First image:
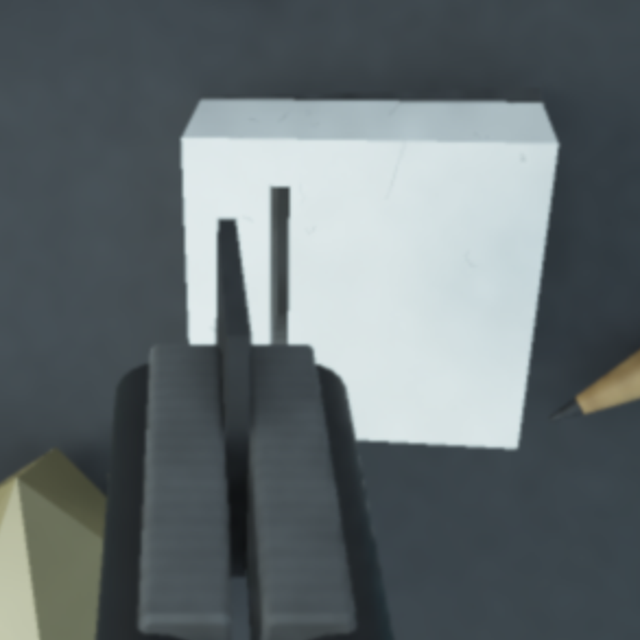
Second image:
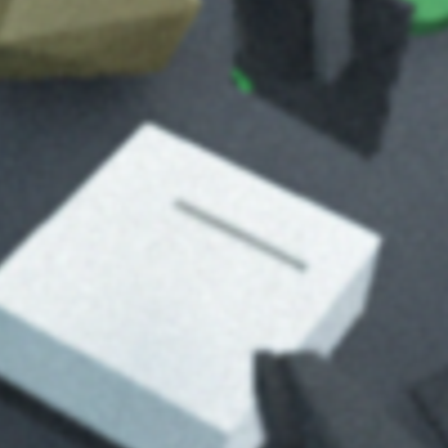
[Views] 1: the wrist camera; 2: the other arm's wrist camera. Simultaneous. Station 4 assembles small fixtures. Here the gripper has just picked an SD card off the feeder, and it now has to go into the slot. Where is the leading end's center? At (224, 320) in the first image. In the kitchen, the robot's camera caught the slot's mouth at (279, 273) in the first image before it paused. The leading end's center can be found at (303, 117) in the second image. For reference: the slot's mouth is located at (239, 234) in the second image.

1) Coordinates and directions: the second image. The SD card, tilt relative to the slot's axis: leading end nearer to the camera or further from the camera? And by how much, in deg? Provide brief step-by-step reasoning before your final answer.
If it were straight, the SD card would be seen about 49° from end-on
It's seen about 39° from end-on
Its back end leans 49 - 39 = 10° nearer to the camera, so its leading end points further from the camera
Answer: 10 degrees further

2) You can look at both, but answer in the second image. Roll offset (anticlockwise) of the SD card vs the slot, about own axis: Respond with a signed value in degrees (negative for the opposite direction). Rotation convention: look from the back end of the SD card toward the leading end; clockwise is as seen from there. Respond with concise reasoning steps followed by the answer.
Across its leading end, its midline runs from (234, 78) to (374, 158)
Matched to the slot, that would run from (233, 80) to (376, 157)
So it's rolled about 2° clockwise
Answer: -2

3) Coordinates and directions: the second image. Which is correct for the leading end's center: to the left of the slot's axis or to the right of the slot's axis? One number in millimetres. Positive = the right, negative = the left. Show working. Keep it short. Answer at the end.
Leading end at (303, 117), slot at (239, 234)
Gap along the axis ≈ 24.6 mm
Pushed straight in, it lands at (283, 235)
Its miss has a component of 42.8 px to the right
Scale that way ≈ 6.42 px/mm
Offset = 42.8 / 6.42 = 6.7 mm
Answer: 6.7

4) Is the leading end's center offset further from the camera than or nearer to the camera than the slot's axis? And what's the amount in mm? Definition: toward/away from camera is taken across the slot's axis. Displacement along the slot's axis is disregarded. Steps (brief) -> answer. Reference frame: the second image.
The second image: leading end at (303, 117), slot at (239, 234)
The first image: leading end at (224, 320), slot at (279, 273)
Let g be the gap along the axis, d the offset away from the second image's camera, and s the offset to the right in the second image
s ≈ 6.7 mm
In the second image it looks 18.1 mm out along the axis: 0.7 g + 0.72 d - 0.02 s = 18.1
In the first image it looks -4.9 mm across the axis (right is positive): -0.83 d - 0.55 s = -4.9
Solving: g = 24.5 mm, d = 1.5 mm
Answer: 1.5 mm further
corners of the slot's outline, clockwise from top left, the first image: (269, 185), (290, 186), (288, 355), (269, 354)
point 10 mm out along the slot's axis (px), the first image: (272, 307)
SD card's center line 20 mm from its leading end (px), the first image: (231, 401)
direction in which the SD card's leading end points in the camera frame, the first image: [0.00, -0.43, 0.90]
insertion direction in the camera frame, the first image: [0.16, -0.50, 0.85]
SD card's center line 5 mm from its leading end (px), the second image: (308, 96)
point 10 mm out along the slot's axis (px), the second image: (246, 189)
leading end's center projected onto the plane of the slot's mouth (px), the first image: (248, 234)
